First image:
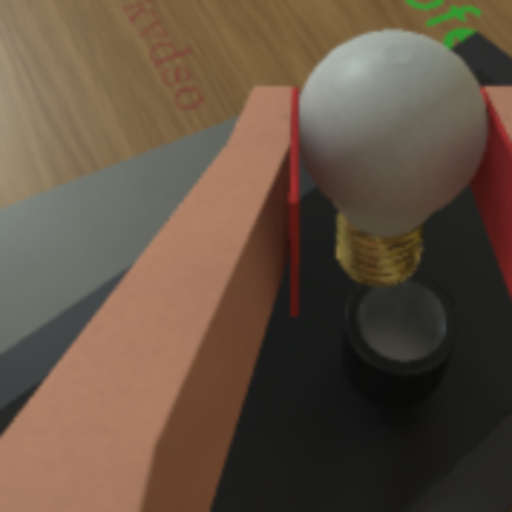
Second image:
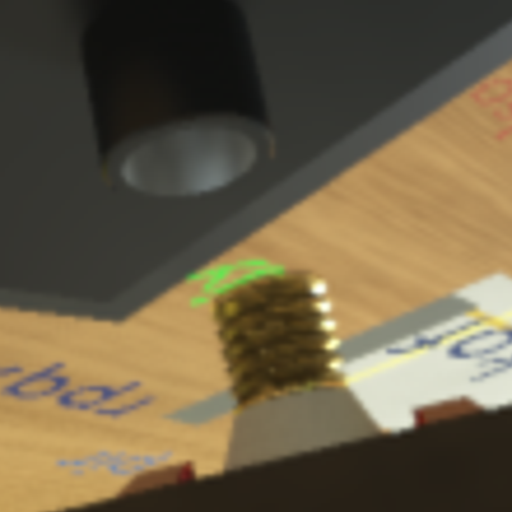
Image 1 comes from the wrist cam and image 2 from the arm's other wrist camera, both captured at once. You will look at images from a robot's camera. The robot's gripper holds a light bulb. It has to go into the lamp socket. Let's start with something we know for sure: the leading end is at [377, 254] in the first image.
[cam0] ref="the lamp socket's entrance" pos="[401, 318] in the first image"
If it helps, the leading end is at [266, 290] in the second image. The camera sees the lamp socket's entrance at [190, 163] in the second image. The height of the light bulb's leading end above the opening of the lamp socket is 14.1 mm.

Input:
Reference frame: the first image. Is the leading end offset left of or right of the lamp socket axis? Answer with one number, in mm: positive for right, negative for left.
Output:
-5.2
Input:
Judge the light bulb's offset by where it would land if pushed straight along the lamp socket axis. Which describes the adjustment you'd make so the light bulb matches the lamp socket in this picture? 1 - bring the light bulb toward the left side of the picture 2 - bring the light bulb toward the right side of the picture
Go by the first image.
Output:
2
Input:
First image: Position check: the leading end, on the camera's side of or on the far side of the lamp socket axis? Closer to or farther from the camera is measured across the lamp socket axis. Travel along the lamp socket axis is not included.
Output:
far side
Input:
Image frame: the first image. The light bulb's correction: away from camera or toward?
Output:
Toward the camera.
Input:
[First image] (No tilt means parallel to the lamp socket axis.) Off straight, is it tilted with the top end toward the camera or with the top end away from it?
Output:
Top away
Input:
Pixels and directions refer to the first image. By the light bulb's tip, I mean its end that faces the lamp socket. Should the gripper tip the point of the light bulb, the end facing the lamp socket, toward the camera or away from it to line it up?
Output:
Away from it
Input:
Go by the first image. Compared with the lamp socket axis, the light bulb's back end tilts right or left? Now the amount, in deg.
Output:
left, 2°
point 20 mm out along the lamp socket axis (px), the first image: [416, 254]
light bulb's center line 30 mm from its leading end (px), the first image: [393, 101]
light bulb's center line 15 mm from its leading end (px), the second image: [300, 435]
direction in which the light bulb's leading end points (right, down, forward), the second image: [-0.23, -0.95, 0.21]
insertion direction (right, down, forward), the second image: [-0.21, -0.92, 0.33]
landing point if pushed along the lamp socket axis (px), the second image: [239, 166]
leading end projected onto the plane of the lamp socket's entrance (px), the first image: [371, 299]
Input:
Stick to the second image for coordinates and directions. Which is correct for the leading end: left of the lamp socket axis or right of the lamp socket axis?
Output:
right
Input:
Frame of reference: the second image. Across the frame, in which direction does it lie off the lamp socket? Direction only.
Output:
right
